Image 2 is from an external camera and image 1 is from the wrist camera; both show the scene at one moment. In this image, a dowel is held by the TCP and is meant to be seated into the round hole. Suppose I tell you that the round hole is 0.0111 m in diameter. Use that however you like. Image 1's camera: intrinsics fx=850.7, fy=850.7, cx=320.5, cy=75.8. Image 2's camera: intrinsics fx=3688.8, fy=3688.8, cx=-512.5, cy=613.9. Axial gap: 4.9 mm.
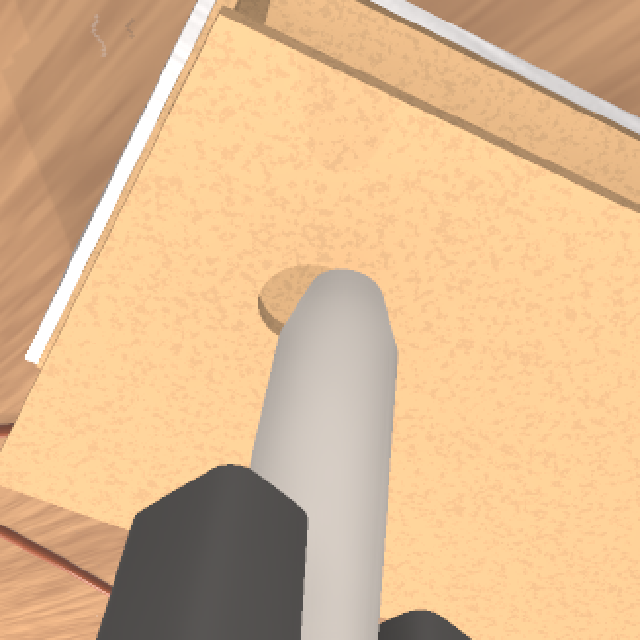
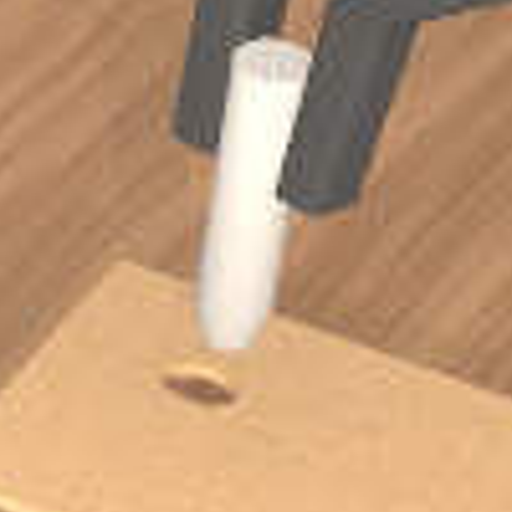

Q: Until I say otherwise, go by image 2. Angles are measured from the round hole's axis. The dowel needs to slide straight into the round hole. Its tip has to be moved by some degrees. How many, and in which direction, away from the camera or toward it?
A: 5.9 degrees, toward the camera.
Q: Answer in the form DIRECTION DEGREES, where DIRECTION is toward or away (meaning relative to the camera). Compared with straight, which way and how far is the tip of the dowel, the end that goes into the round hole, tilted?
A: away 5.9
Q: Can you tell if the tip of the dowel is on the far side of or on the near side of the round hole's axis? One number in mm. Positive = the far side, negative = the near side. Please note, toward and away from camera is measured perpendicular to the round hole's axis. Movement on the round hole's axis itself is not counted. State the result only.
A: 7
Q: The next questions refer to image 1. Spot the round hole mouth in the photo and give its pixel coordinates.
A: (311, 306)
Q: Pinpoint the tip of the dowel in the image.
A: (345, 296)
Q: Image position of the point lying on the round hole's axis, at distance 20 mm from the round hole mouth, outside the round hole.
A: (299, 473)
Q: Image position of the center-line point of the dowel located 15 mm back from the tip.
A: (325, 433)
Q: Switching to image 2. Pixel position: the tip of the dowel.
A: (227, 336)
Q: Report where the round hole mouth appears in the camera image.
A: (199, 384)
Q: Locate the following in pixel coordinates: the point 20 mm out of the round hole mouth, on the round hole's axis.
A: (232, 261)
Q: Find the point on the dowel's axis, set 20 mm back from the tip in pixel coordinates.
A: (247, 218)
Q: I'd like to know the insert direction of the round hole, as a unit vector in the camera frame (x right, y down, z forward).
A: [-0.11, 0.80, 0.58]
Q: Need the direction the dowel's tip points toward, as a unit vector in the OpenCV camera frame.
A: [-0.01, 0.76, 0.65]
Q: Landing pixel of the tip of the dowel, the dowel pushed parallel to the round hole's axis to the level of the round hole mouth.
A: (219, 365)
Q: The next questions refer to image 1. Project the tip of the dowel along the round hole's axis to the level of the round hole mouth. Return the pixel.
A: (346, 262)
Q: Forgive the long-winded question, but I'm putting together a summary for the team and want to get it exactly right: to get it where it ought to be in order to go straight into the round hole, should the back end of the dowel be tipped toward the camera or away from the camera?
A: Toward
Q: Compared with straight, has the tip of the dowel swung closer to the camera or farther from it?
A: closer
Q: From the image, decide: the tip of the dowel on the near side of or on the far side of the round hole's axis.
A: Near side
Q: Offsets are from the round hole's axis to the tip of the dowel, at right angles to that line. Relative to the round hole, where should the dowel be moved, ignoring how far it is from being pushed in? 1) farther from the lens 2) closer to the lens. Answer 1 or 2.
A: 1
